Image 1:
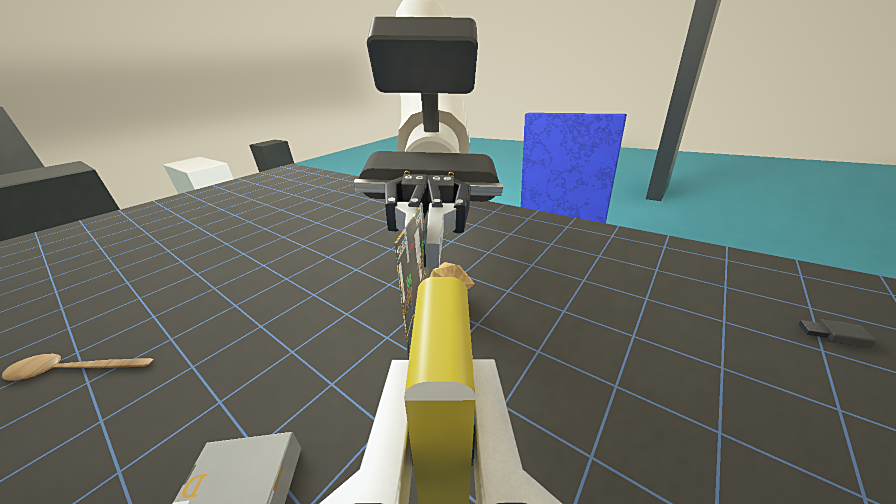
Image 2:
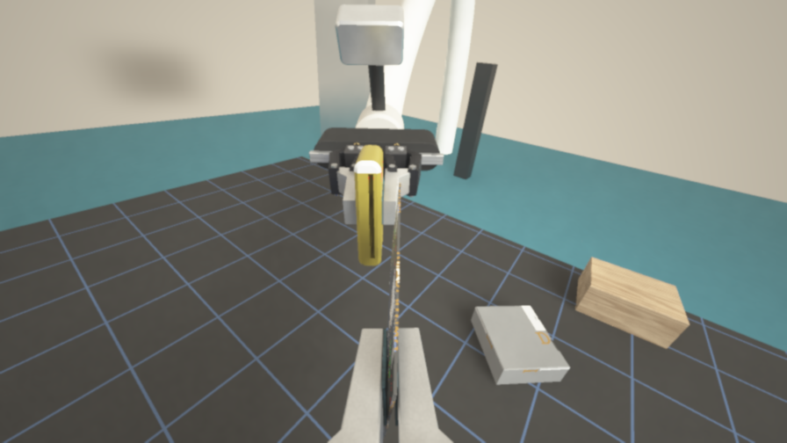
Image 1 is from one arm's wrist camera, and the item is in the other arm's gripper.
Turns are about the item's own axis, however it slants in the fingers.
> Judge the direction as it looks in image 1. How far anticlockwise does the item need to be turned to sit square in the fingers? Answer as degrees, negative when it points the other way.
-5
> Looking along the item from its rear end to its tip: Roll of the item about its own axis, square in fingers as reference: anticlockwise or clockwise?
clockwise
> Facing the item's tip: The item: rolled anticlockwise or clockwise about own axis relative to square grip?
anticlockwise
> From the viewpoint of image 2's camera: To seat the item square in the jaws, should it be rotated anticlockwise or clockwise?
anticlockwise
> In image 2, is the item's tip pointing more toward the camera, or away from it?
away
